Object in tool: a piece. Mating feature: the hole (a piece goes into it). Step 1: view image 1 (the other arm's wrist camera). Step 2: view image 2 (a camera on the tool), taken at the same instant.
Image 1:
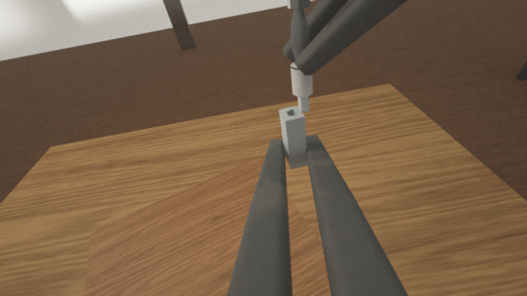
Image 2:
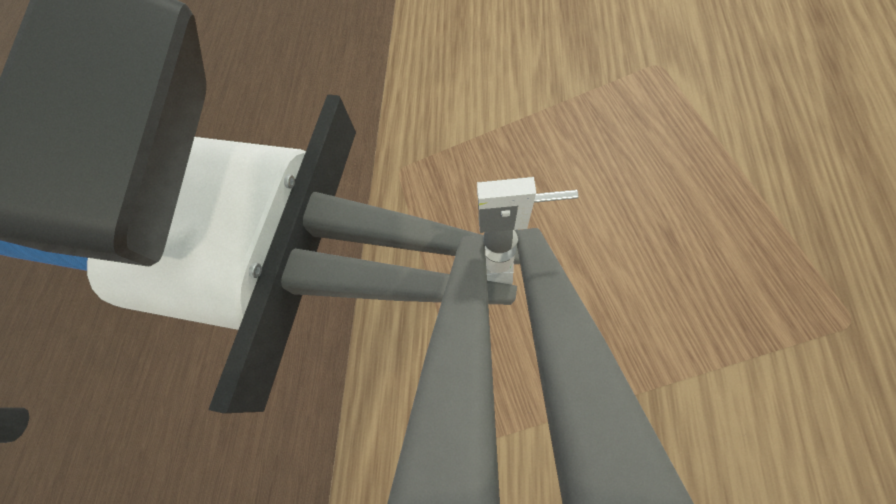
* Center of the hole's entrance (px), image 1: (291, 112)
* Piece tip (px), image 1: (303, 109)
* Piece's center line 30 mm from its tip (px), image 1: (298, 18)
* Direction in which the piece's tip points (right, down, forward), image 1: [0.14, 0.82, 0.55]
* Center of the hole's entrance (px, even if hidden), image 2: (496, 254)
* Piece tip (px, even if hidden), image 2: (498, 268)
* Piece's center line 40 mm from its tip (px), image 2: (504, 209)
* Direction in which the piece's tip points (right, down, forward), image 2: [0.09, 0.34, 0.94]
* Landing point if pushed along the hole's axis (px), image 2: (498, 268)
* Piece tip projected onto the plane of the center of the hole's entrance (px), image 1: (303, 110)
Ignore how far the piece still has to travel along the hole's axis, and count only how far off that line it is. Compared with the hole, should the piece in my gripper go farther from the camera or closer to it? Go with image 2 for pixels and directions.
It should go farther from the camera.
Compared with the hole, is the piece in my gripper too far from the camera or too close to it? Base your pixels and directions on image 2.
It's too close to the camera.
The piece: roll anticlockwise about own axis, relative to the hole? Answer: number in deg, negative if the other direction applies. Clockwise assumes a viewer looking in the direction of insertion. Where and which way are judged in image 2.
+1
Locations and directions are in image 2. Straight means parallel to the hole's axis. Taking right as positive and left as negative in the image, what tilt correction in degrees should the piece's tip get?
3°
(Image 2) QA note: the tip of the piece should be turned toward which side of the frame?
Right
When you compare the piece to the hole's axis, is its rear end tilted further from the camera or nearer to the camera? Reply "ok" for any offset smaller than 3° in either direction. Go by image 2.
ok
